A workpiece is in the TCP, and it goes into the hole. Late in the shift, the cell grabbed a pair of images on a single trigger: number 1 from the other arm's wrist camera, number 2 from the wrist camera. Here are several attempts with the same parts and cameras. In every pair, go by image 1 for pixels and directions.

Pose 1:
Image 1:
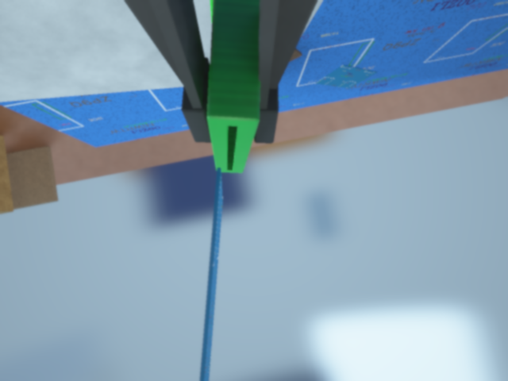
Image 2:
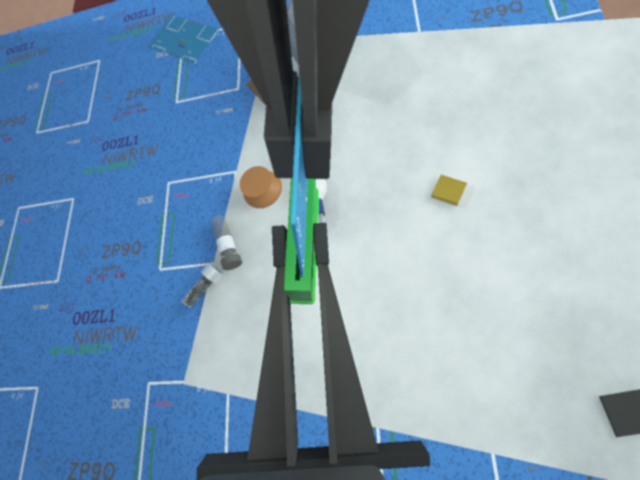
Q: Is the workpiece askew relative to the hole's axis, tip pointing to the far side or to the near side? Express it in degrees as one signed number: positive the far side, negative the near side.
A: 3.9

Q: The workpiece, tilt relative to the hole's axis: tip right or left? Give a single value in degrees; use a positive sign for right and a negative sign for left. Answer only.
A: 2.0

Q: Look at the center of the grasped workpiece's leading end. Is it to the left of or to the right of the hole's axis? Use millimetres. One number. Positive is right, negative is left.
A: -2.9

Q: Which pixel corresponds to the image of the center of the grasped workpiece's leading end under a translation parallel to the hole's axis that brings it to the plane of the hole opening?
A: (222, 153)

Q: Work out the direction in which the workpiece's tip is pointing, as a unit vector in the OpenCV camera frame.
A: [0.06, -0.98, 0.19]

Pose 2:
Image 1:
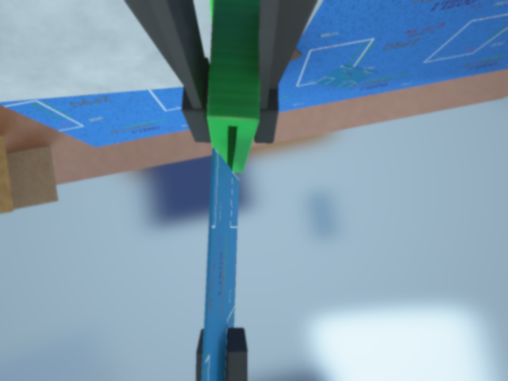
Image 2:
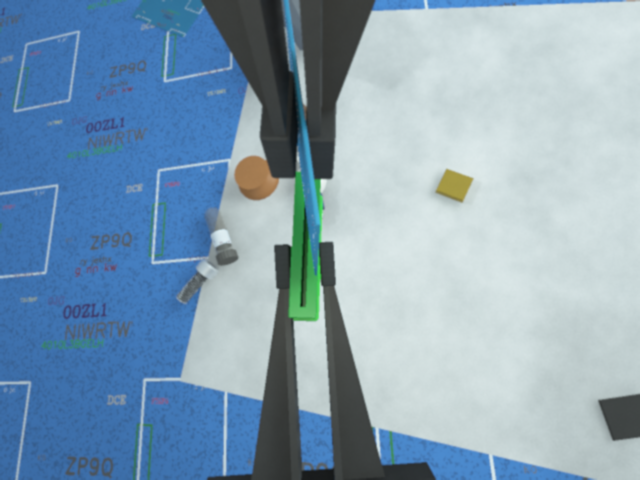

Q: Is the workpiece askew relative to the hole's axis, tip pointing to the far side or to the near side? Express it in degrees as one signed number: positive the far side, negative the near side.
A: 0.0

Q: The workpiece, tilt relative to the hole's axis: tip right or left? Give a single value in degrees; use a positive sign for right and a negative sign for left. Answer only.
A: 0.0

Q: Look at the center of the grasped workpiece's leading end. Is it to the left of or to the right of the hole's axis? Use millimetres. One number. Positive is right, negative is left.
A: -0.5

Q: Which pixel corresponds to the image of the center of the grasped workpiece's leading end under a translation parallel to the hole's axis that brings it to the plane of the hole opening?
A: (229, 162)

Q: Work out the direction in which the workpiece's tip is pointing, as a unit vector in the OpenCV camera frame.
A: [0.03, -0.99, 0.13]

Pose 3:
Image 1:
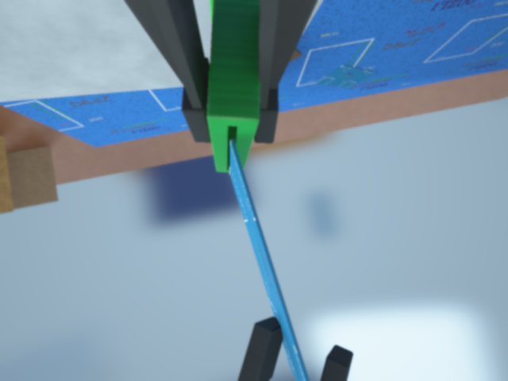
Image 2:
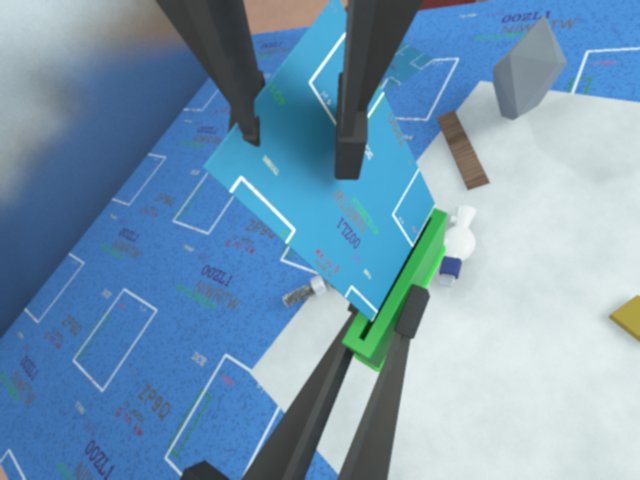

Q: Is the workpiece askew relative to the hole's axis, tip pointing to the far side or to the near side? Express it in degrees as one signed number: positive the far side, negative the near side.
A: -0.4

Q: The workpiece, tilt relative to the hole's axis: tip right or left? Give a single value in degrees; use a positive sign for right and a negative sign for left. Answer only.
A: -19.2

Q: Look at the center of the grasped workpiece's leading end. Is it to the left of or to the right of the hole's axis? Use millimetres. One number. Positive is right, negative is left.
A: 0.1

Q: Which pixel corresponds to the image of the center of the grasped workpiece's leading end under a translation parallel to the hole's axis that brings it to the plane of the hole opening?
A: (231, 159)

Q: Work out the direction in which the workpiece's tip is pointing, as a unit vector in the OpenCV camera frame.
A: [-0.30, -0.95, 0.08]

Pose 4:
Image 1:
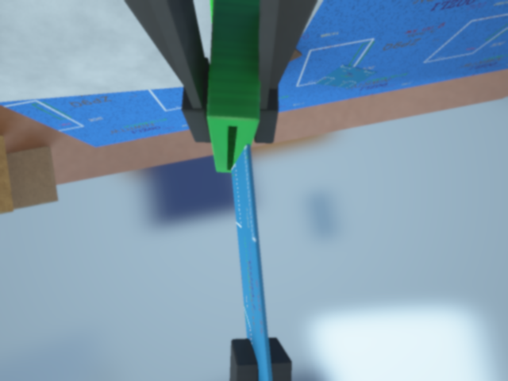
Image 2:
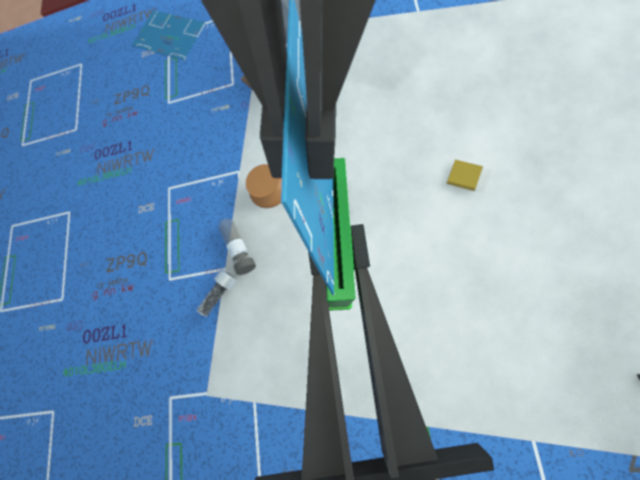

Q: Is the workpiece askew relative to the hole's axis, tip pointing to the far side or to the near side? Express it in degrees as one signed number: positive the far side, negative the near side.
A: -5.5

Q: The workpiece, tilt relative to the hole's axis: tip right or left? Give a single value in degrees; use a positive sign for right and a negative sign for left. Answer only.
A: -7.3

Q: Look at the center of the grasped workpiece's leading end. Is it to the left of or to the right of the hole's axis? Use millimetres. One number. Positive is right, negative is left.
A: 2.4

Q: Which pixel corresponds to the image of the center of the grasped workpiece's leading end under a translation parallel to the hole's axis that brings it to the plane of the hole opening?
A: (238, 152)

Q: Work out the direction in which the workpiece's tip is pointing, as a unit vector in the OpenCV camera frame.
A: [-0.09, -1.00, 0.02]
